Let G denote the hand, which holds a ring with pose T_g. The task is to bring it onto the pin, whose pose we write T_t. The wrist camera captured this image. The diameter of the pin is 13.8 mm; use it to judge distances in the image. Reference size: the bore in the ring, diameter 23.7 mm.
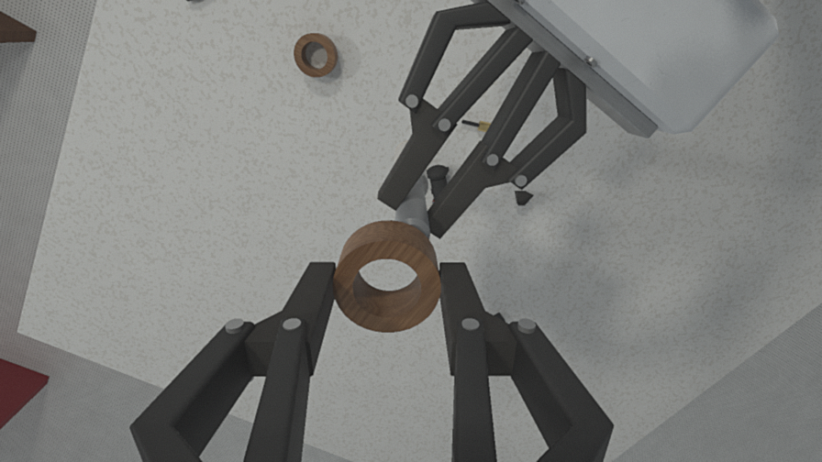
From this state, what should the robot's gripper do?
Move the ring 9 mm right and 11 mm toward the camera. Then slide it straight on.
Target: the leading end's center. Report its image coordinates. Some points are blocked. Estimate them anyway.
x=388, y=264
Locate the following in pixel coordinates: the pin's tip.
x=412, y=236
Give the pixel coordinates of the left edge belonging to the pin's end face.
x=398, y=236
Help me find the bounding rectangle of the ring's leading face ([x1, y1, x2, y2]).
[340, 219, 437, 304]
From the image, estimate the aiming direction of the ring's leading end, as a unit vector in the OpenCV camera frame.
[-0.01, -0.41, 0.91]
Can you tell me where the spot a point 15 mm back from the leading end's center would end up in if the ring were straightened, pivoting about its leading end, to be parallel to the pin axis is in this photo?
x=387, y=285
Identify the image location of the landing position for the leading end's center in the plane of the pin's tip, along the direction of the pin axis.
x=389, y=261
